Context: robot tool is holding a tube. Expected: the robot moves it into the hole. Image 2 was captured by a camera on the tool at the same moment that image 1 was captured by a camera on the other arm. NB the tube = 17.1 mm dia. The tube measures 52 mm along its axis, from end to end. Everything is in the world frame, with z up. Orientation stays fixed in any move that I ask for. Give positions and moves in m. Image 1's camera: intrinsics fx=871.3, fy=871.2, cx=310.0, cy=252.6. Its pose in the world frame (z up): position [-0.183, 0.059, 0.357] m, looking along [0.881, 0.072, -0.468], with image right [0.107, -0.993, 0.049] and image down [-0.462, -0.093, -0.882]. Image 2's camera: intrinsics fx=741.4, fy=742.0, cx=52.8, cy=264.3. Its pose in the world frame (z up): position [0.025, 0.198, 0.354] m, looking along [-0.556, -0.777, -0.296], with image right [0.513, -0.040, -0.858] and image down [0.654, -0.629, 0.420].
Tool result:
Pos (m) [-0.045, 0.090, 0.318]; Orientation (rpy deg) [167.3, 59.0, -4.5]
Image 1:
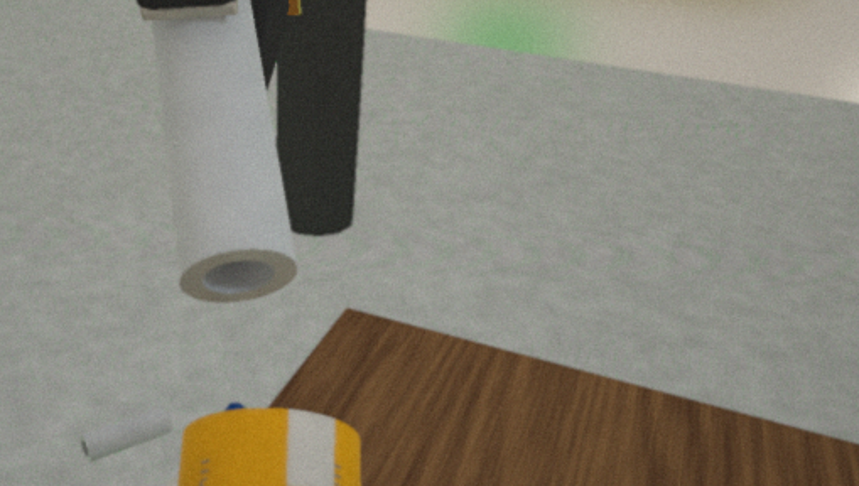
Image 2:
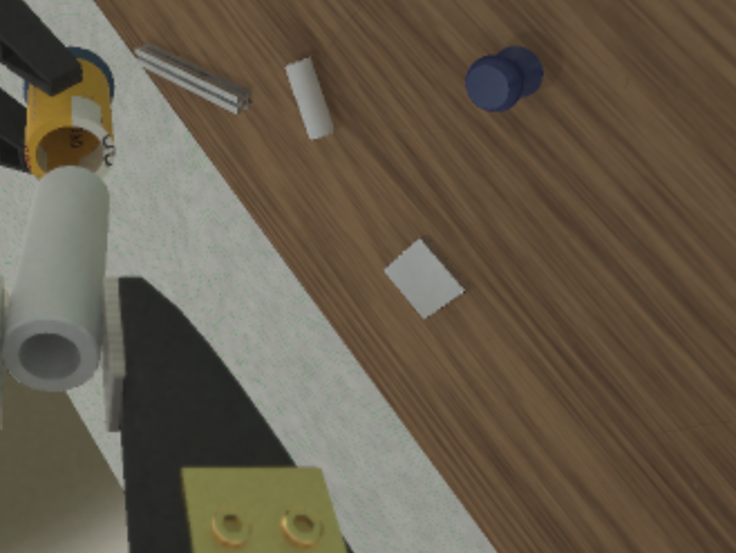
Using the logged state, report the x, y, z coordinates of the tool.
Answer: [-0.045, 0.090, 0.318]
